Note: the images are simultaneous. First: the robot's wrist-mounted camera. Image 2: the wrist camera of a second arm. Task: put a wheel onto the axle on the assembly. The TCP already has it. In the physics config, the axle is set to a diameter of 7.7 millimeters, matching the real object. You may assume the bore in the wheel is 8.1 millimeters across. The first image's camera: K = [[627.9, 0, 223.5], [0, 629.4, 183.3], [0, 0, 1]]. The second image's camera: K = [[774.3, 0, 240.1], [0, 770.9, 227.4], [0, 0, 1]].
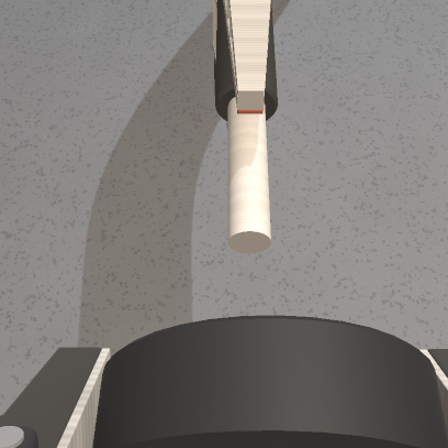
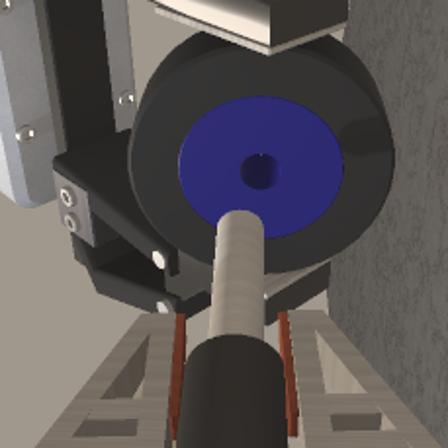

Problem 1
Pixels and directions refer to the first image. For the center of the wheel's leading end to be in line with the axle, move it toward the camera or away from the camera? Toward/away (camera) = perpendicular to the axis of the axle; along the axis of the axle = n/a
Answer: Toward
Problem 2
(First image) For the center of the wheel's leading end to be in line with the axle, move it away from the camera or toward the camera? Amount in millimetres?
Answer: Toward, 3 mm
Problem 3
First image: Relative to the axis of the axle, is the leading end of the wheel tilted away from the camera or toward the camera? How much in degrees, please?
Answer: 0 degrees
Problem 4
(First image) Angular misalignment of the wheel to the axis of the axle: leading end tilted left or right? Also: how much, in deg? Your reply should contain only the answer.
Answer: Right, 1 degree
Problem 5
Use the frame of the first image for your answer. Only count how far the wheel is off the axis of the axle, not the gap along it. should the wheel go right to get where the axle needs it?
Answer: no
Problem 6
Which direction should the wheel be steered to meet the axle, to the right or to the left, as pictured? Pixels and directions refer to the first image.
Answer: It should be steered to the left.
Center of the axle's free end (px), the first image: (249,242)
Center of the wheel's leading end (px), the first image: (266,381)
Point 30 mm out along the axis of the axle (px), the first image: (253,418)
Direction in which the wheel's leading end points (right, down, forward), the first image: [0.02, -0.81, 0.59]
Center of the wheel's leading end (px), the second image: (260,171)
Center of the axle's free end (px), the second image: (240,229)
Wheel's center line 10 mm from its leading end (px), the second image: (260,146)
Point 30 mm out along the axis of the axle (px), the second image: (243,144)
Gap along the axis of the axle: 23 mm
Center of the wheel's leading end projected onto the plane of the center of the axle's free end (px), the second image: (260,241)
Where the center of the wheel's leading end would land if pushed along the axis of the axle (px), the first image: (262,252)
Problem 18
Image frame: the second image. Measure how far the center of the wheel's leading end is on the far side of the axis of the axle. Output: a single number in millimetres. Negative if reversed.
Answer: 2
